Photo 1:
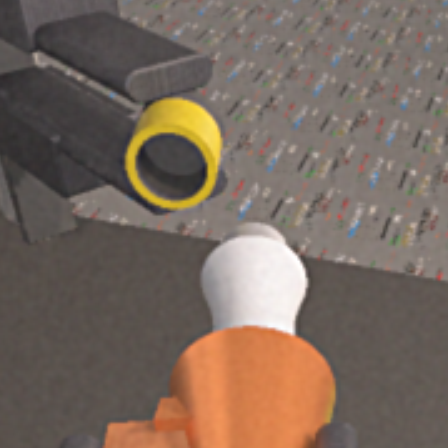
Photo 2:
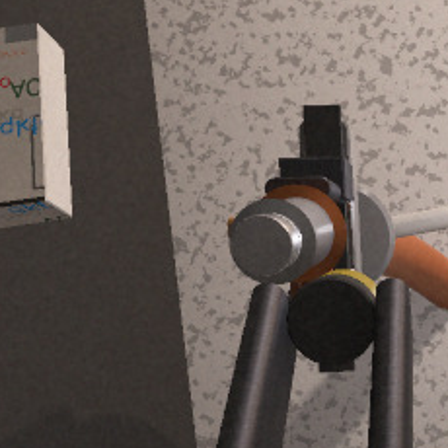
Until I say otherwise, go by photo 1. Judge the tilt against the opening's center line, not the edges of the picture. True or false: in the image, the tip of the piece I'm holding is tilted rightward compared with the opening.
False
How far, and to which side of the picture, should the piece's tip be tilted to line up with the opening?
2° to the right
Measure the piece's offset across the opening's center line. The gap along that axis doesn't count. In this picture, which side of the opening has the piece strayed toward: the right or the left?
It has strayed toward the right.
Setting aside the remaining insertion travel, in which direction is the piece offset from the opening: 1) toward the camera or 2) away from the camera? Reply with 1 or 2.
2
